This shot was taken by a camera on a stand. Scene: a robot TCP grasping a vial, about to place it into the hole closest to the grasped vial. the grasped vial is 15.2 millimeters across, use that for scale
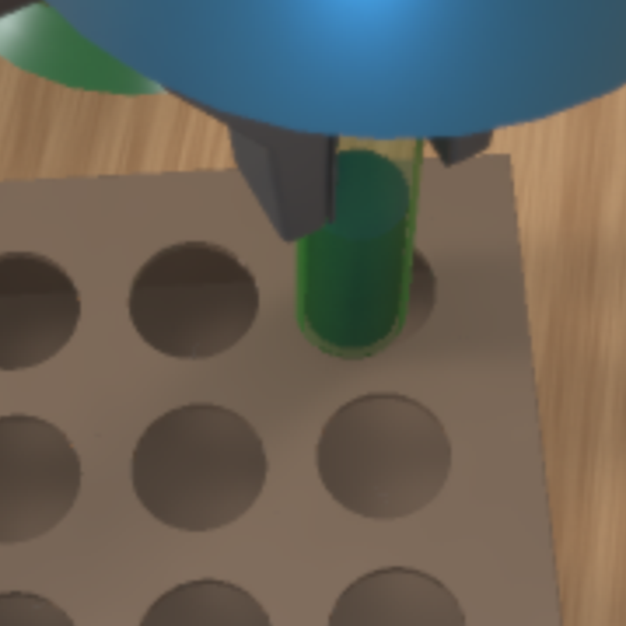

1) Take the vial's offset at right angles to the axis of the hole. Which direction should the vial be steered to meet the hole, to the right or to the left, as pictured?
It should be steered to the right.
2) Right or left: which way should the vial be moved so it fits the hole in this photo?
right
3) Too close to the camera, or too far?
Too close.
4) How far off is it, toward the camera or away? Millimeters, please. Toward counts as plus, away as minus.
+3 mm
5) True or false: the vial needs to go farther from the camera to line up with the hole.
True
